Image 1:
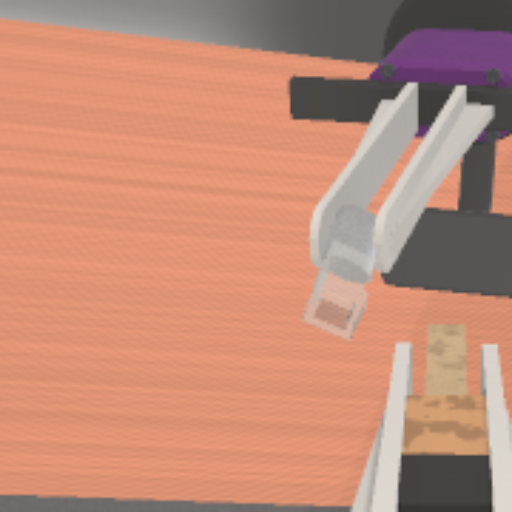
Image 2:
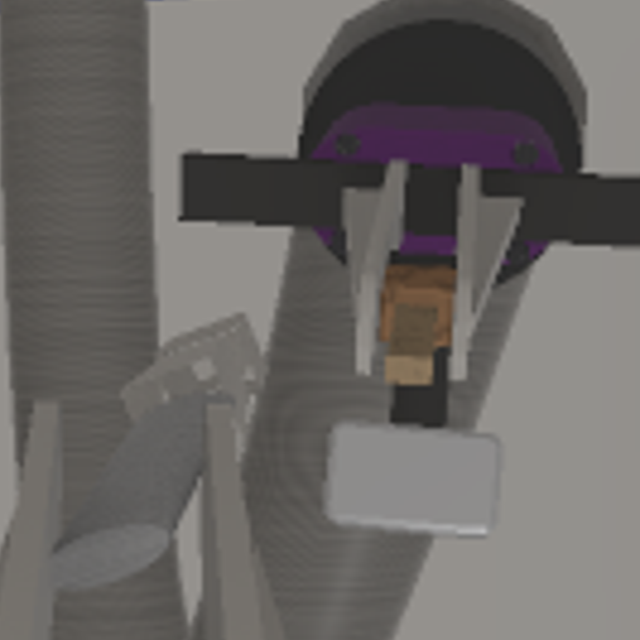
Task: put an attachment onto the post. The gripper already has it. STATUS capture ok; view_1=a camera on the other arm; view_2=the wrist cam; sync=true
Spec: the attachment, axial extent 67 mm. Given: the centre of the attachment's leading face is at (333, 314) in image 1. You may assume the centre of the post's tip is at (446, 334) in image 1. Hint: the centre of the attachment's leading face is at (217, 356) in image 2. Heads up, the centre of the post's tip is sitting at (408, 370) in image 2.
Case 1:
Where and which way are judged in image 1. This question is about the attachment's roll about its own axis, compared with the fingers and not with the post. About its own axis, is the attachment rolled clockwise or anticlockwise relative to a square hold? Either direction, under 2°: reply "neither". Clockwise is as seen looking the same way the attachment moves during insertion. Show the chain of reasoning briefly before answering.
Across its leading end, its midline runs from (308, 303) to (357, 325)
Square in the fingers, that would run from (306, 313) to (359, 314)
So it's rolled about 24° anticlockwise
Answer: Anticlockwise

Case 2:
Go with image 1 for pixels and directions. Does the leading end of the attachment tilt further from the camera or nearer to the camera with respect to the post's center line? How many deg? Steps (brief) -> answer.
Leading end at (333, 314)
50 mm back along its center line: (355, 237)
If it were straight, that would be at (355, 237)
The difference has a component of 0.0 px further from the camera
At about 4.16 px/mm, that's 0.0 / 4.16 = 0.0 mm
Its rear end leans asin(0.0 / 50) = 0° that way
Answer: 0°

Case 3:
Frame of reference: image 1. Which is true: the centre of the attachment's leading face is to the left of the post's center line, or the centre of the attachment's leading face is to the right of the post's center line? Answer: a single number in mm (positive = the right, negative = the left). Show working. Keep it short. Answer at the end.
Leading end at (333, 314), post at (446, 334)
Gap along the axis ≈ 26.3 mm
Pushed straight on, it lands at (316, 371)
Its miss has a component of 122.7 px to the left
Scale that way ≈ 6.13 px/mm
Offset = 122.7 / 6.13 = 20.0 mm
Answer: -20.0

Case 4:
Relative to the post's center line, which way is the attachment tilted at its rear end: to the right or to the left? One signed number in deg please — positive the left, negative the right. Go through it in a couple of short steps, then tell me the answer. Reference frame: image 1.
Leading end at (333, 314)
50 mm back along its center line: (355, 237)
If it were straight, that would be at (355, 237)
The difference has a component of 0.0 px to the right
At about 4.36 px/mm, that's 0.0 / 4.36 = 0.0 mm
Its rear end leans asin(0.0 / 50) = 0° that way
Answer: 0

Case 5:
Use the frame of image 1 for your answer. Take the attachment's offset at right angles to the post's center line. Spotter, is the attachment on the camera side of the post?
No

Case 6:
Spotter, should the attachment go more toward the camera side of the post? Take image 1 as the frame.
Yes

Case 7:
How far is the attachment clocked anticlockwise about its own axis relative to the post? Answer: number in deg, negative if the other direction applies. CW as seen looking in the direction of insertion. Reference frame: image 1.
25

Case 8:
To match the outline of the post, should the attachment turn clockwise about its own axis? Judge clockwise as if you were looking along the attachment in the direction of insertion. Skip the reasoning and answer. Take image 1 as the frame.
Yes

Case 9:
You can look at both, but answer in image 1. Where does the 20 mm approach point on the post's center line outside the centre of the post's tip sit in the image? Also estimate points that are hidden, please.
(447, 292)

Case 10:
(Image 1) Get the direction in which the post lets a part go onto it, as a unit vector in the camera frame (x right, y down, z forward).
[0.00, 0.38, -0.93]

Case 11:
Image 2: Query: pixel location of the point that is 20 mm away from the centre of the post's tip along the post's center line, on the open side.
(402, 412)

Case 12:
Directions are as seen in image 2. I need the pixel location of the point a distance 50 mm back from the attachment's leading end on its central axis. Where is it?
(141, 490)

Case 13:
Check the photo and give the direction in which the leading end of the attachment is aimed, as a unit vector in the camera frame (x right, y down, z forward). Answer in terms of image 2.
[0.18, -0.25, 0.95]

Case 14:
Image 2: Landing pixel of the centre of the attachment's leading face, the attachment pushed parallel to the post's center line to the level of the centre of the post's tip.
(245, 307)
